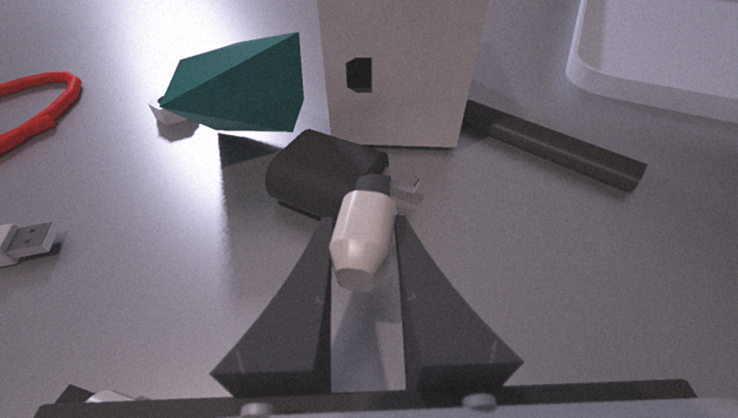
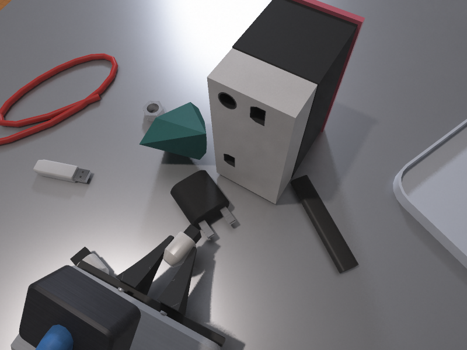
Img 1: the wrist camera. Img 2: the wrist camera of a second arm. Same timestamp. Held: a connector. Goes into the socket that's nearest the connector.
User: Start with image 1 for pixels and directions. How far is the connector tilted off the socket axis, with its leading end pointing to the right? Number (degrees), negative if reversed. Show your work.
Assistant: Leading end at [374, 190]
30 mm back along its center line: [357, 270]
If it were straight, that would be at [368, 272]
The difference has a component of 11.6 px to the left
At about 3.87 px/mm, that's 11.6 / 3.87 = 3.0 mm
Its rear end leans asin(3.0 / 30) = 6° that way, so its leading end points to the right
Answer: 6

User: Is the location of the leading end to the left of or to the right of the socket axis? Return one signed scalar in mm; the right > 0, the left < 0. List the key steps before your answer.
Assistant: Leading end at [374, 190], socket at [359, 75]
Gap along the axis ≈ 65.9 mm
Pushed straight in, it lands at [381, 88]
Its miss has a component of 23.5 px to the right
Scale that way ≈ 2.26 px/mm
Offset = 23.5 / 2.26 = 10.4 mm
Answer: 10.4

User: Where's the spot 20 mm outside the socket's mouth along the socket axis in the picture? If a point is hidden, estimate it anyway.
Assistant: [355, 99]

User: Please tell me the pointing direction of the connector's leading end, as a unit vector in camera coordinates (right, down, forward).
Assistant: [0.16, -0.72, 0.67]

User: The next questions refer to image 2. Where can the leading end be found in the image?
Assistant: [196, 230]

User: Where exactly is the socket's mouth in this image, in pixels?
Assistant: [229, 159]

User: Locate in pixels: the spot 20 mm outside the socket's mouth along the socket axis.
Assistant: [216, 177]

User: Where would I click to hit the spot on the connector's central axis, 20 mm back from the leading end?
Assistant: [179, 249]

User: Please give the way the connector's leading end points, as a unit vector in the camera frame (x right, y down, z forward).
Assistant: [0.61, -0.70, 0.38]

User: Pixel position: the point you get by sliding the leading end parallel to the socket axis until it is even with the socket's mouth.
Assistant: [239, 168]

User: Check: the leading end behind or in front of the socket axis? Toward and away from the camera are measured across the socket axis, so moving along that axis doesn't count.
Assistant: Behind

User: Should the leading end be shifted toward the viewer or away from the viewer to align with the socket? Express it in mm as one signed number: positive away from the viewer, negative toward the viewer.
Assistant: -2.5

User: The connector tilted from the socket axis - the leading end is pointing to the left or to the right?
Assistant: Right

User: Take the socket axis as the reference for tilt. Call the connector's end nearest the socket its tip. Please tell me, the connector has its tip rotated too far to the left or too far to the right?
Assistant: Too far to the right.
